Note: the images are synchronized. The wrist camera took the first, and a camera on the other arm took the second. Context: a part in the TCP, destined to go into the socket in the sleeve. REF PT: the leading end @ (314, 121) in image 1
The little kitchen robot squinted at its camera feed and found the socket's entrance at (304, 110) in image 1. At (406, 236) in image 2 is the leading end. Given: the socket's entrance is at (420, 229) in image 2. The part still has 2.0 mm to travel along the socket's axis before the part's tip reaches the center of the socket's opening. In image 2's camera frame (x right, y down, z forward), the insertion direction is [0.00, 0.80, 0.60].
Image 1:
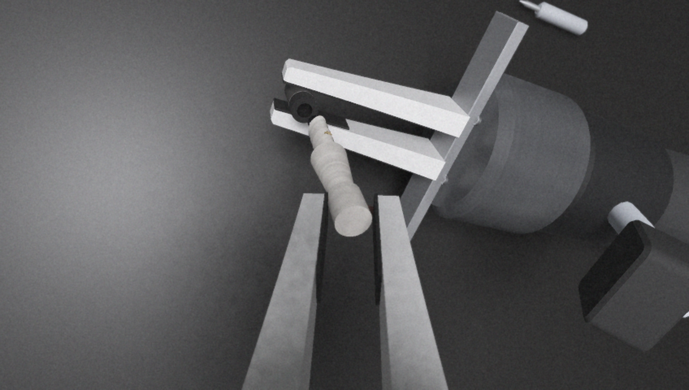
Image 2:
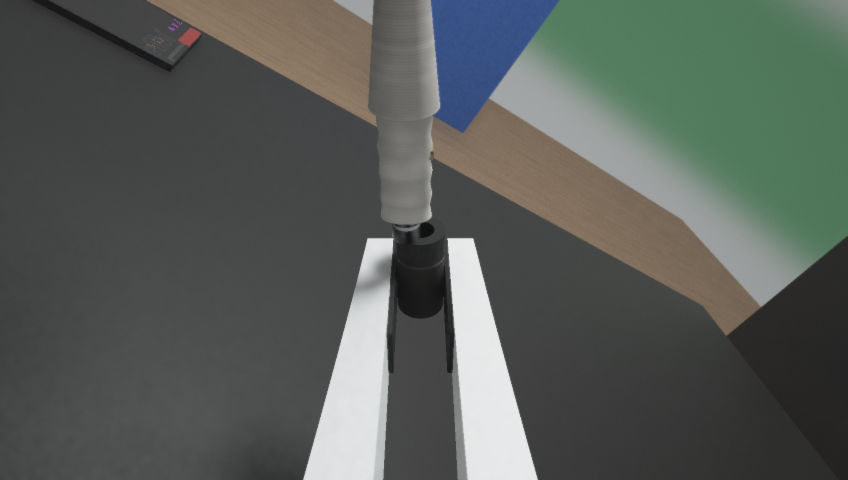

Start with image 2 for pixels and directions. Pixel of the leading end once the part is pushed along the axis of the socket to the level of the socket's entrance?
(406, 243)
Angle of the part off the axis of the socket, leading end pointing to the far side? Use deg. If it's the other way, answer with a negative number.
-0.2
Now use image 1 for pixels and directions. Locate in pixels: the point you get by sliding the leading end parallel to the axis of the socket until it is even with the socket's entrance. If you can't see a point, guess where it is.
(313, 119)
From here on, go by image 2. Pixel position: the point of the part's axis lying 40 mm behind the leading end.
(403, 58)
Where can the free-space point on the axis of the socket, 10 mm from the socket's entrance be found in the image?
(420, 193)
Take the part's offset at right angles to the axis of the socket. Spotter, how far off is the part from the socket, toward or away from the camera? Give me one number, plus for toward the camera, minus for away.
+5.2 mm
